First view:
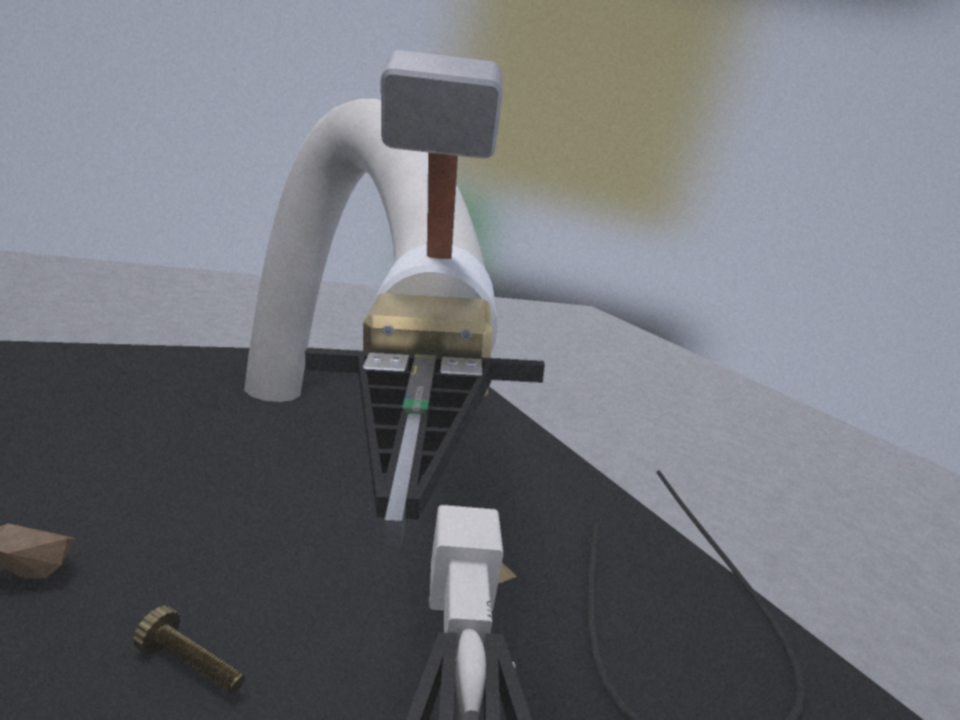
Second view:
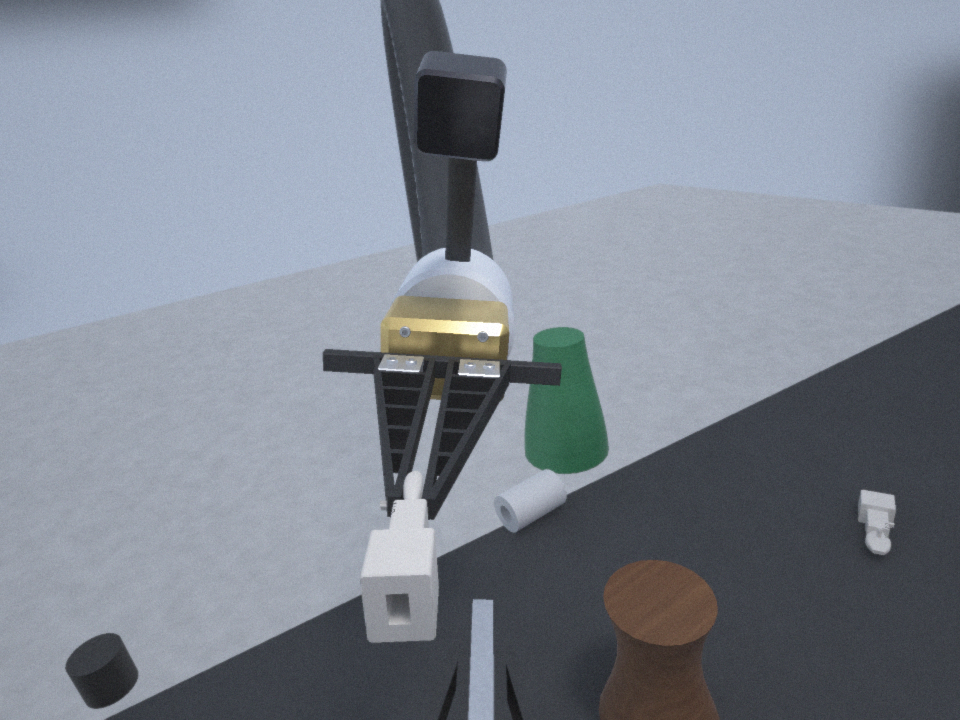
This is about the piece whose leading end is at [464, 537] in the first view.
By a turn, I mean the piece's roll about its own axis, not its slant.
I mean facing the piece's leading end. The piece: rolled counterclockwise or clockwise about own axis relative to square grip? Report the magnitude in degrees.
5° counterclockwise

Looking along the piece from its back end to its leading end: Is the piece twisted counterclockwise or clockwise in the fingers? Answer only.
clockwise

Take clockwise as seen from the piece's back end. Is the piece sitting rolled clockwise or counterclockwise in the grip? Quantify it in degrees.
5° clockwise

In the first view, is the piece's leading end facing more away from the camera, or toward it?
away

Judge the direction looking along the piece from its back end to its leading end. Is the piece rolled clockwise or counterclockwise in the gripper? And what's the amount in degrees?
5° clockwise

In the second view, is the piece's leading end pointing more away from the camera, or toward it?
toward
